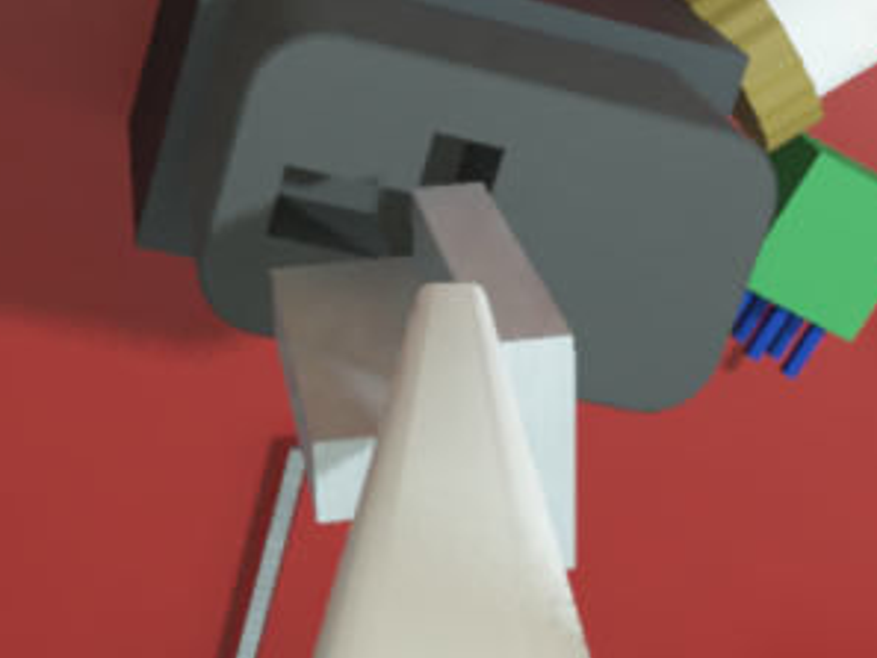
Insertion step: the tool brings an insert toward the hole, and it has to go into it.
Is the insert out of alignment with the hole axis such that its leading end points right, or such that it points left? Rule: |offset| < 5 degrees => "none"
none
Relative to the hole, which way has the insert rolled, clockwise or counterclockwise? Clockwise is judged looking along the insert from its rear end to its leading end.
Counterclockwise
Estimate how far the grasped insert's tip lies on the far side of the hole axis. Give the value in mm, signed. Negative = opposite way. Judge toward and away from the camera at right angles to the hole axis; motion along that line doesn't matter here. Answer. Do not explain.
2.2
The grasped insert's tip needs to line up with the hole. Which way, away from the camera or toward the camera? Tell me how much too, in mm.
Toward, 2.2 mm
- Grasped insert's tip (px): (379, 292)
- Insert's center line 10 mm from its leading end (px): (392, 327)
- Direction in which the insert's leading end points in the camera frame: [-0.18, -0.33, 0.93]
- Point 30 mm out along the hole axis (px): (417, 320)
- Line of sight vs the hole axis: 22 degrees
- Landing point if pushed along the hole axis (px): (362, 246)
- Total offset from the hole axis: 3.5 mm
